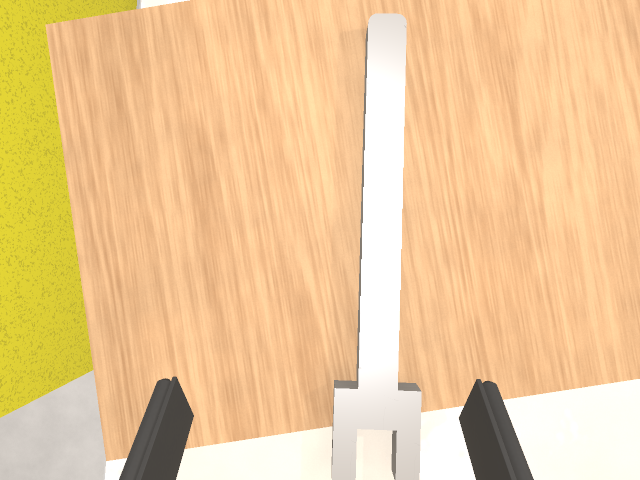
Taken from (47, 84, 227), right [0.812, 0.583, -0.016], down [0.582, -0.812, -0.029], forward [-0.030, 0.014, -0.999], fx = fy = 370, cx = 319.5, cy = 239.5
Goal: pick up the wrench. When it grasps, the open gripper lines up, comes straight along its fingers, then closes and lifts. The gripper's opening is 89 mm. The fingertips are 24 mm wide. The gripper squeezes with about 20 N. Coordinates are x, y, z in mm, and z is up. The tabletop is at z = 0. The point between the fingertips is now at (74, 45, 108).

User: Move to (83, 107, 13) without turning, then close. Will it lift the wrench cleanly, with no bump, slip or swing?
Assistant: Yes

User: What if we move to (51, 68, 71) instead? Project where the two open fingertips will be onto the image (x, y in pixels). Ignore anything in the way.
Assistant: (207, 285) and (419, 285)

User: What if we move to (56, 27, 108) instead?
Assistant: (107, 411) and (386, 413)
